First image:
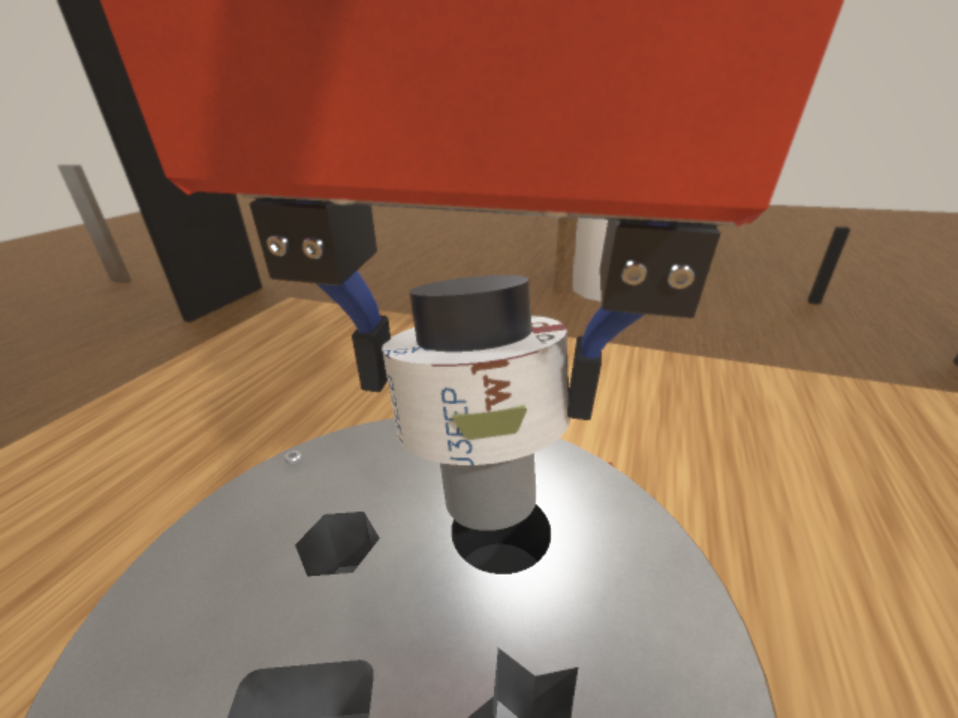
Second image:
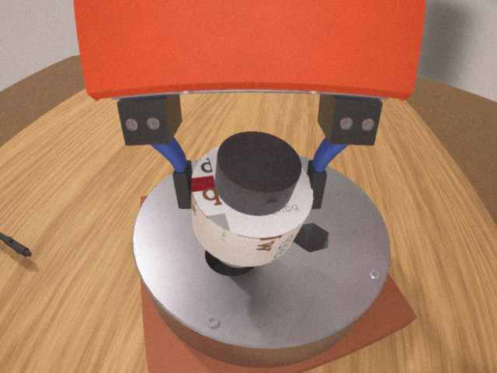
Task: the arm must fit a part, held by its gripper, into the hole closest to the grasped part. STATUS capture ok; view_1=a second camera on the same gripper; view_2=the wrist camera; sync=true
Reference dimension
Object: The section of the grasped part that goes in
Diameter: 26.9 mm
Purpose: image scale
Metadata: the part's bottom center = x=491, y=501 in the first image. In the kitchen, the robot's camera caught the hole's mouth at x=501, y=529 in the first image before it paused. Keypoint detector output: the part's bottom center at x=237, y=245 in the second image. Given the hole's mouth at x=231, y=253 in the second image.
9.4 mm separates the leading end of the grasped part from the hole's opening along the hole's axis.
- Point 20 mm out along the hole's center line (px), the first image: x=501, y=481
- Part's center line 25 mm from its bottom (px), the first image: x=483, y=425
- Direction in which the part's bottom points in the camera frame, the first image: [0.10, 0.94, 0.31]
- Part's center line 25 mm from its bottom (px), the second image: x=244, y=220
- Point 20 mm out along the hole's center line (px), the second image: x=231, y=229
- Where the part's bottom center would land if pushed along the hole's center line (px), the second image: x=237, y=256
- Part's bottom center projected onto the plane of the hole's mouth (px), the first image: x=491, y=523

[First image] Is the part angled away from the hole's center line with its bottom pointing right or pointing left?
Right

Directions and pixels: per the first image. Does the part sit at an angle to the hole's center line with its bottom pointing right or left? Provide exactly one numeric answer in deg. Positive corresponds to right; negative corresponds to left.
5

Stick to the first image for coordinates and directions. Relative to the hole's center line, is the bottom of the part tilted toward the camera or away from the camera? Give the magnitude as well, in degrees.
Toward, 12°

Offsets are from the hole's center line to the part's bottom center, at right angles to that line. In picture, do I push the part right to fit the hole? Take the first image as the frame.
Yes

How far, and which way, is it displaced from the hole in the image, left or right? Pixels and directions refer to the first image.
3 mm left

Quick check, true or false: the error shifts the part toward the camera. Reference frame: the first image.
False
